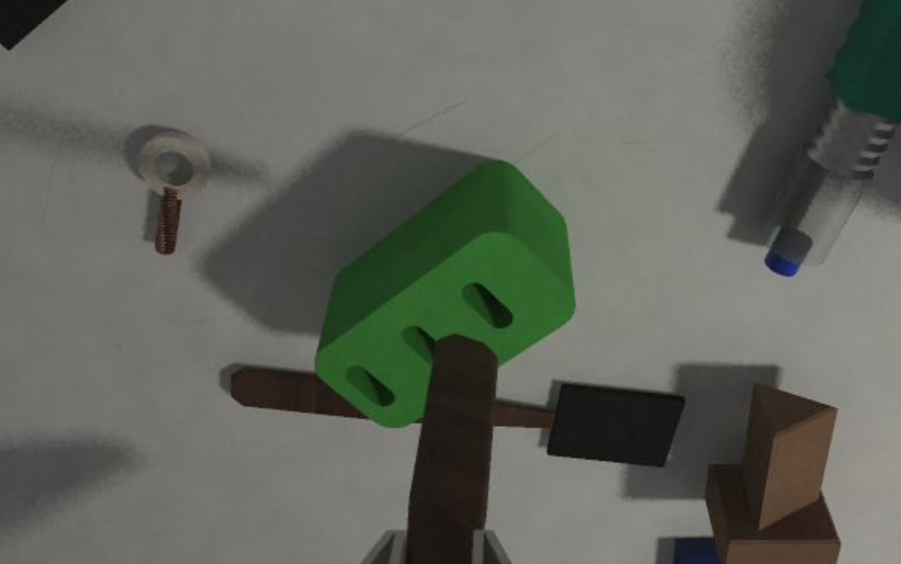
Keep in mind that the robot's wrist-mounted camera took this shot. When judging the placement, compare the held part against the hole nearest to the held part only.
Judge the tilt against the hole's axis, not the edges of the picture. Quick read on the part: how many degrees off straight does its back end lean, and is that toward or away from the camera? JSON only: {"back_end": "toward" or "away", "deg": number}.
{"back_end": "toward", "deg": 3}
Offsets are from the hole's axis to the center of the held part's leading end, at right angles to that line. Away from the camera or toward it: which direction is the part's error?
Toward the camera.
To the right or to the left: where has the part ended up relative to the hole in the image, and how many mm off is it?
To the left, 4.6 mm
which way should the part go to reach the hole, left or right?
right
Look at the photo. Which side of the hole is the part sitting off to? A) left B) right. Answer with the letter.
A
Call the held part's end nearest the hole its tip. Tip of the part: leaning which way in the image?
Right
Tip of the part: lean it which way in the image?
Left
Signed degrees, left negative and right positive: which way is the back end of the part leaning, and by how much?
-3°
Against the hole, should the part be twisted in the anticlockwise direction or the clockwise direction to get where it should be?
clockwise
